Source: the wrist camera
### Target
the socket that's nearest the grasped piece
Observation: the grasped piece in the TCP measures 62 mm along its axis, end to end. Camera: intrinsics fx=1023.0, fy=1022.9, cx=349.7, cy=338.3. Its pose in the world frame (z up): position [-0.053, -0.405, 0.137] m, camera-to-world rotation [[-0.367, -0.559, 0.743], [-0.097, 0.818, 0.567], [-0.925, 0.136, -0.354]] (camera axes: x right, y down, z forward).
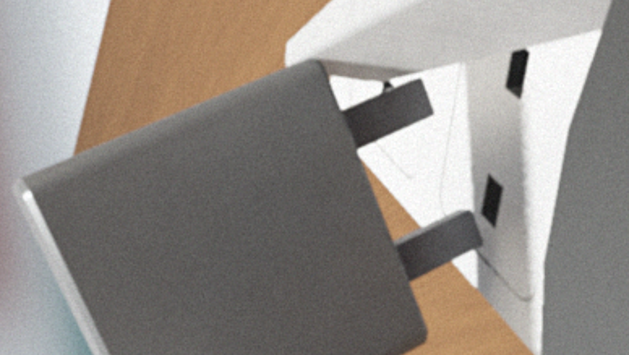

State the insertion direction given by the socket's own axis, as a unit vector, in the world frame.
[0.00, 0.00, -1.00]

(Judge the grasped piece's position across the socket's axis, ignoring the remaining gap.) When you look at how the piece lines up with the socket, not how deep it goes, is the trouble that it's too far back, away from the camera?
Yes

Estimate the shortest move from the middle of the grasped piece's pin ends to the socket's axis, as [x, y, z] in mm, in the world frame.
[-3.0, -4.9, 0.0]

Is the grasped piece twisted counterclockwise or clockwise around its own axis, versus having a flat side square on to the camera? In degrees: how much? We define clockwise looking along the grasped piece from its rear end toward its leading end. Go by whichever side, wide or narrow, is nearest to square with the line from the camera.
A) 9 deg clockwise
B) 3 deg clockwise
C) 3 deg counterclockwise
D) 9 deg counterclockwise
A

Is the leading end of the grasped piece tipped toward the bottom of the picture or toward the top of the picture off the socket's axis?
Up

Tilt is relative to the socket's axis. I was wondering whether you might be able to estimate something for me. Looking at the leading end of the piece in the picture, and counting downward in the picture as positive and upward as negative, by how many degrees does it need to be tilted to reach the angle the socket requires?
+18°

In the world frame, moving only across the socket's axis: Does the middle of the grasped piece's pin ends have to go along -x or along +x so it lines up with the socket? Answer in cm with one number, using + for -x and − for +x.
+0.30

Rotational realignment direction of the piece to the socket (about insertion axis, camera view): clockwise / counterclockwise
clockwise

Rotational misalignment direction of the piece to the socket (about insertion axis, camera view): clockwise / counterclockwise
counterclockwise

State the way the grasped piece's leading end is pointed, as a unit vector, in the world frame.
[0.15, -0.28, -0.95]

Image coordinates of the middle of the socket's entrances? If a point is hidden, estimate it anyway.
(504,138)

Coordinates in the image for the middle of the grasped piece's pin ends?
(449,162)

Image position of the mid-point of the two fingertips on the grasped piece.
(318,242)

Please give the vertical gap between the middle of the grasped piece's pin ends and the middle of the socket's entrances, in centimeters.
0.73 cm

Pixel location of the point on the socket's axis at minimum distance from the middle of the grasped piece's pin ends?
(462,141)

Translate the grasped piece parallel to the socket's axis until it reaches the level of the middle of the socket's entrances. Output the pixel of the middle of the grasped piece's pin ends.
(489,158)
